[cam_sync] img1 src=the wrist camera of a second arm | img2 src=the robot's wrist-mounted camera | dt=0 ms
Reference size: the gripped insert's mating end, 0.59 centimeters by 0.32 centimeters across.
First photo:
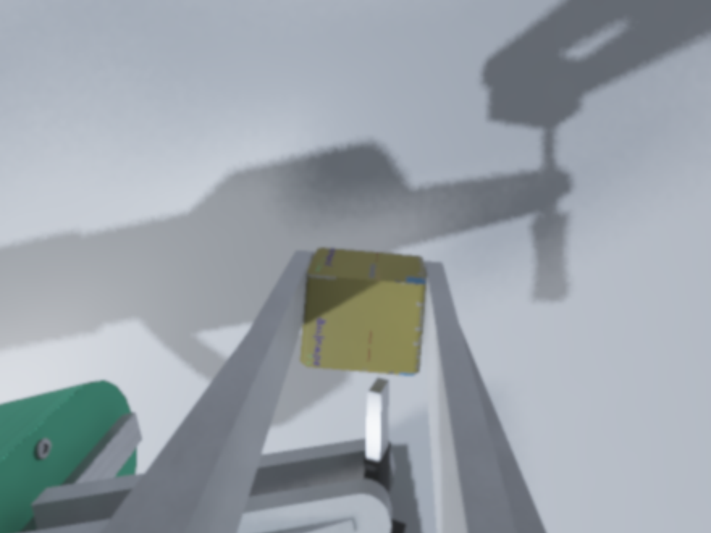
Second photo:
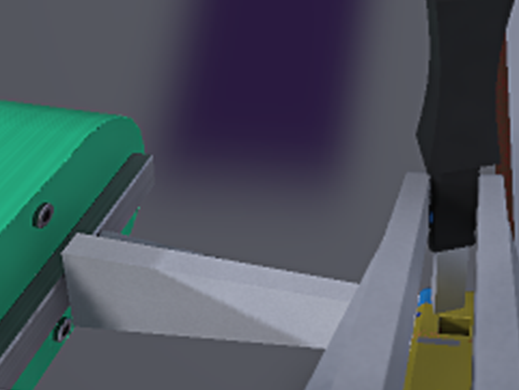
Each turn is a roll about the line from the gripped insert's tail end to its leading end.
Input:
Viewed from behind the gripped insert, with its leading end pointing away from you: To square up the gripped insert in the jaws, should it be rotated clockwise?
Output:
yes

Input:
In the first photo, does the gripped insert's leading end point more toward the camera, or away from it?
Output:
toward
